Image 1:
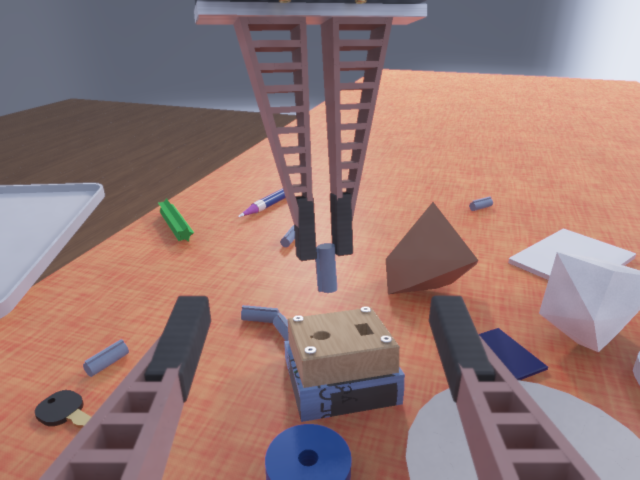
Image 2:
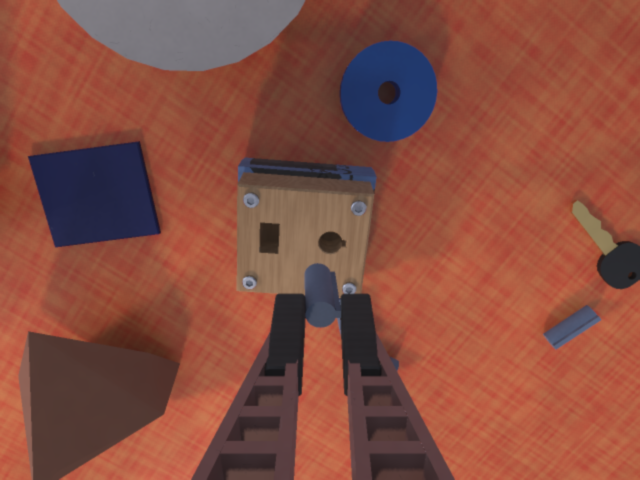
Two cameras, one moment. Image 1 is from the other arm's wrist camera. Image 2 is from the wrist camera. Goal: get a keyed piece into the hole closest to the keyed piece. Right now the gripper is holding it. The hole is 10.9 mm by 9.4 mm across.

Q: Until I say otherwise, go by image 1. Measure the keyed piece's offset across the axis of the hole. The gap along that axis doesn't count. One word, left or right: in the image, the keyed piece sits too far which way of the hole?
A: right

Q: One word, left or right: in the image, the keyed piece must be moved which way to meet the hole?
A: left

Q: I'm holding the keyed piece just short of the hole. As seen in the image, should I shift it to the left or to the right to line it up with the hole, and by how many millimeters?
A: To the left, 4.8 mm

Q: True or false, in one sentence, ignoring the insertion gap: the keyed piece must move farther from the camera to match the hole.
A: False, it must not move farther from the camera.

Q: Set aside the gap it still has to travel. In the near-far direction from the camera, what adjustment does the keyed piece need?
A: Move it nearer the camera.

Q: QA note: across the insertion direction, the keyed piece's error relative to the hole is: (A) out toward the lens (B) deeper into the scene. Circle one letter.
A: B

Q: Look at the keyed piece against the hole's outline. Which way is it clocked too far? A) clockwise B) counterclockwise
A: B

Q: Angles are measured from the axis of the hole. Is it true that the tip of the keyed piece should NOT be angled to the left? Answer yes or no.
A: no

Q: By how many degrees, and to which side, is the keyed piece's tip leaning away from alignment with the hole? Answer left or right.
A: 2.5 degrees, right

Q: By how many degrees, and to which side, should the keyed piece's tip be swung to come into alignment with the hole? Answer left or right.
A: 2.5 degrees, left
